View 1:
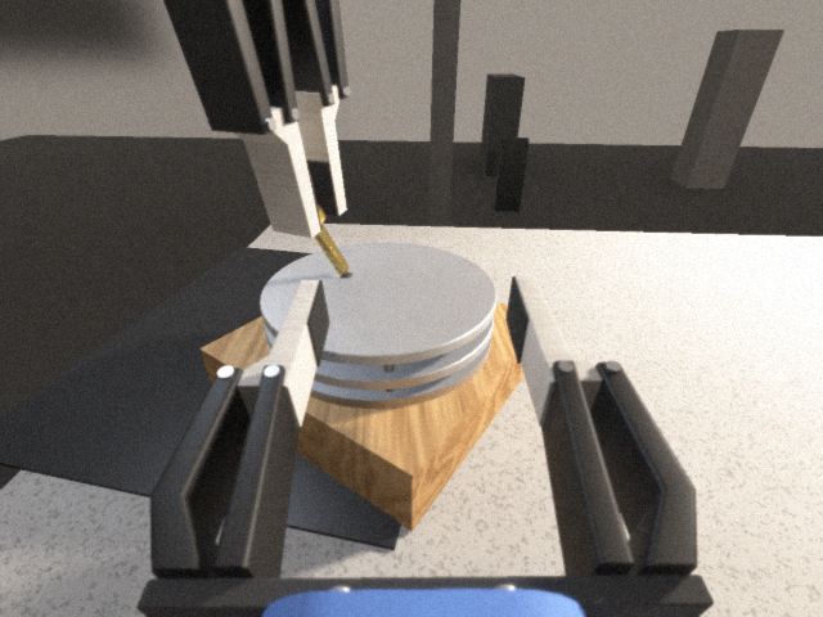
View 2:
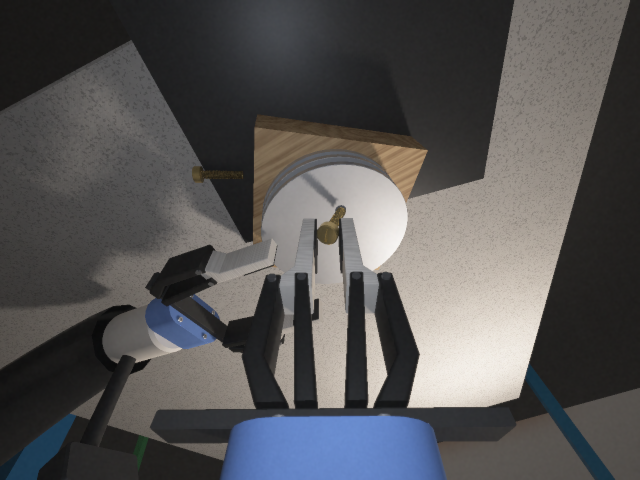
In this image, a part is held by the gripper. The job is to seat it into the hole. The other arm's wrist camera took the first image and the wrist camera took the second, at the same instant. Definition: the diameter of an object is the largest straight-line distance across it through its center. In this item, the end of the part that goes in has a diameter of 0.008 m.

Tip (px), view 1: [343, 269]
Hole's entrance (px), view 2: [340, 210]
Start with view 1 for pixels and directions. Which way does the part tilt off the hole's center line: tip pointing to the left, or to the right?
Right
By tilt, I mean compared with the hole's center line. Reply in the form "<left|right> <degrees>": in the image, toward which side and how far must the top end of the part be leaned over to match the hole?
right 22
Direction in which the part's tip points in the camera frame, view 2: [0.28, -0.46, 0.84]
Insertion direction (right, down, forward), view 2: [-0.14, -0.62, 0.77]
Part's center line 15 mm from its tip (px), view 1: [331, 251]
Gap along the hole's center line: 3.5 mm
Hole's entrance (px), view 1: [345, 274]
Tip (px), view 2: [341, 211]
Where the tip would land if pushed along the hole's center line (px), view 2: [340, 209]
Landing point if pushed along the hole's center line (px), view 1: [343, 274]
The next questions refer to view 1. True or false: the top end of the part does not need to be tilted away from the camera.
False
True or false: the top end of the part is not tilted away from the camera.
True
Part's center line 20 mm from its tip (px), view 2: [335, 221]
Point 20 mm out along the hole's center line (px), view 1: [342, 243]
